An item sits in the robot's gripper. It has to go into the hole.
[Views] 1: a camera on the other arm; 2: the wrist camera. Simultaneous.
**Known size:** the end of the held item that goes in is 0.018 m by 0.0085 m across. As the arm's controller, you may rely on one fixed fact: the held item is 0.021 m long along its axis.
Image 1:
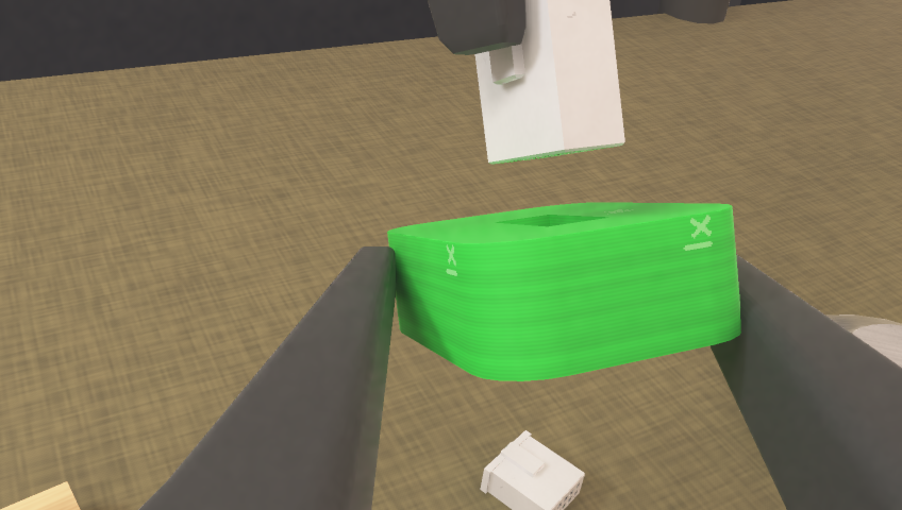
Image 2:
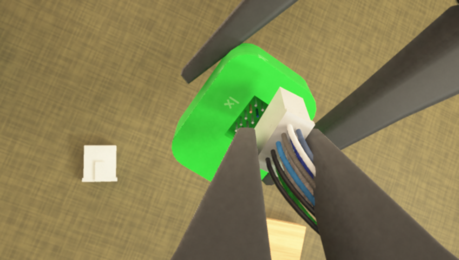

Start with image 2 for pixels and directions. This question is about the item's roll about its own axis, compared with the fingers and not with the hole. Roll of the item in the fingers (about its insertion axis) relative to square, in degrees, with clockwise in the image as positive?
27°

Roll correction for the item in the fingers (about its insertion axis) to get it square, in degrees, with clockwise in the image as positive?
-27°

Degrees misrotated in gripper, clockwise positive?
+27°

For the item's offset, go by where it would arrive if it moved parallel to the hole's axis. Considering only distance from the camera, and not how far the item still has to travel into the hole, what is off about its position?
It is too close to the camera

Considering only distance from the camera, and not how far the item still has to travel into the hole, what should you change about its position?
Move it farther from the camera

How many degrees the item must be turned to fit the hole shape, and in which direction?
7° clockwise

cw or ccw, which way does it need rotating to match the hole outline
cw

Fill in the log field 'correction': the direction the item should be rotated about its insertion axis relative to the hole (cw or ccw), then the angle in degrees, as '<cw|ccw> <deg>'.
cw 7

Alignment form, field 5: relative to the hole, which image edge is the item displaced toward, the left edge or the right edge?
Right edge

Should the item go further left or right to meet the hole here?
left
